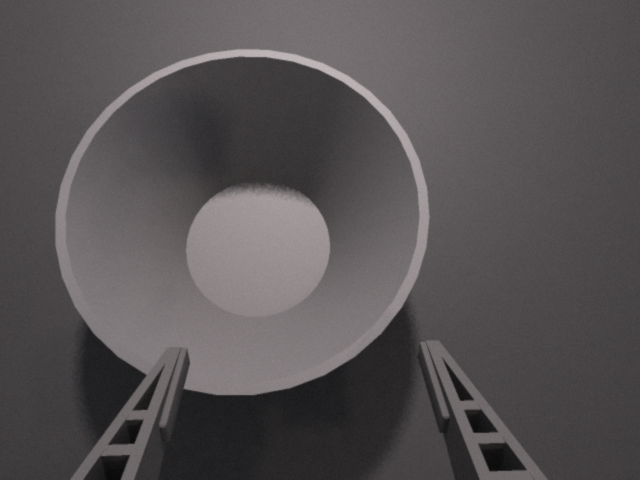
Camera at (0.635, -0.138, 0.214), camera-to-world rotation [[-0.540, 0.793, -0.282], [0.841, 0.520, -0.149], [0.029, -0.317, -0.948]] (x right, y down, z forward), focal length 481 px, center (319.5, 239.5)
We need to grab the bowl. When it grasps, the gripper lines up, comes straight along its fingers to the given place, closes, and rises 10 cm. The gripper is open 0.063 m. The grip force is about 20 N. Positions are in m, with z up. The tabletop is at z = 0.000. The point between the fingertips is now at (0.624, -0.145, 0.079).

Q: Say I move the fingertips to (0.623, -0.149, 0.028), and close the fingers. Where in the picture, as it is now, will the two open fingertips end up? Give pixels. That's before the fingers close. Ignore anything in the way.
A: (212, 358) and (380, 353)

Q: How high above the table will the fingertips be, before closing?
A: 0.028 m

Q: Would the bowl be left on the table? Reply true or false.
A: true

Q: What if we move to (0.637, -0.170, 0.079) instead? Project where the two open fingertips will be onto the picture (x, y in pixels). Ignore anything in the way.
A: (85, 343) and (316, 338)

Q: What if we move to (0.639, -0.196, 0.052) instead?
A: (57, 314) and (248, 309)
